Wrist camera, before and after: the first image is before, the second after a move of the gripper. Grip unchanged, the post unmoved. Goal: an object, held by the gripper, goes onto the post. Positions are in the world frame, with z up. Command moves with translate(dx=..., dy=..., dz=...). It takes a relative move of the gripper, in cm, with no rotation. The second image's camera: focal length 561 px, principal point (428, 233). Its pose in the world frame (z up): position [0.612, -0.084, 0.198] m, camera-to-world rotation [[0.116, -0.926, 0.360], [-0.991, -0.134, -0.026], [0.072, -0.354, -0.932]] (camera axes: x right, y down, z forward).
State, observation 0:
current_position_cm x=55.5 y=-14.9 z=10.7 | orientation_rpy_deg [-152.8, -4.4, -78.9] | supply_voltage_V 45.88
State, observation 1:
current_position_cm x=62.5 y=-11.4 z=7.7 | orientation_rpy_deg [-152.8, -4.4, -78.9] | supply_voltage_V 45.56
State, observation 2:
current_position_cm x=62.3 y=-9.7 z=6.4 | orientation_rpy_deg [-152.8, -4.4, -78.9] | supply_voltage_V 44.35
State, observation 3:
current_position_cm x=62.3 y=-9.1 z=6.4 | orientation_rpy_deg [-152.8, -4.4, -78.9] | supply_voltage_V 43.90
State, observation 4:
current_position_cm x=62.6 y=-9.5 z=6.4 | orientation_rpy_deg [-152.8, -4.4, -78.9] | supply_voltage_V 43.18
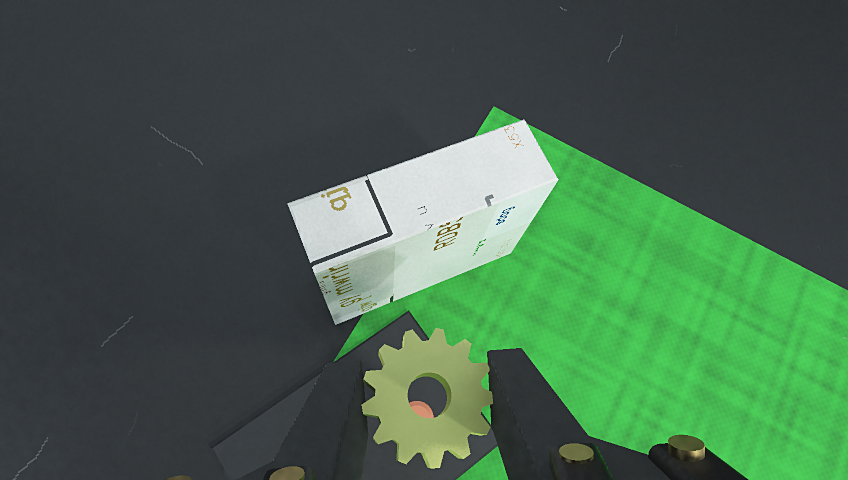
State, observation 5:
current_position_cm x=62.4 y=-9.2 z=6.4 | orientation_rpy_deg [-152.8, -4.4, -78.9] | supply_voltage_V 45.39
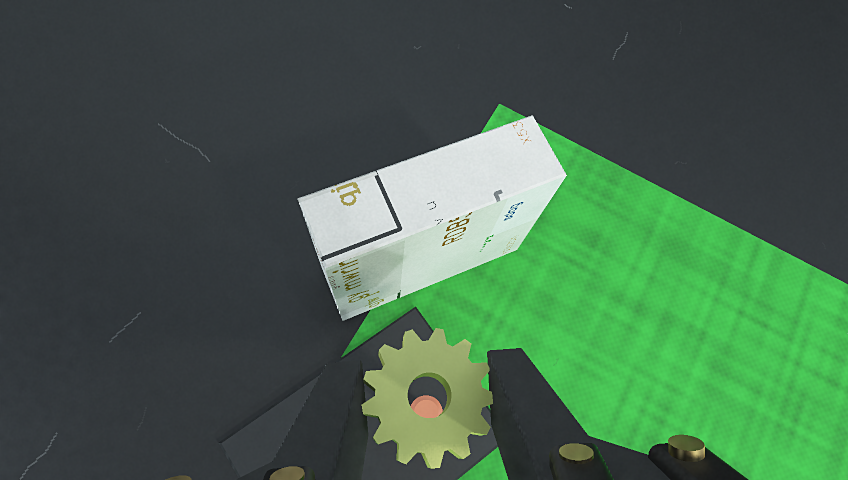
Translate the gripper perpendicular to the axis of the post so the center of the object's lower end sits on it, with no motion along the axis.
translate(dx=-0.2, dy=-0.2, dz=0.0)
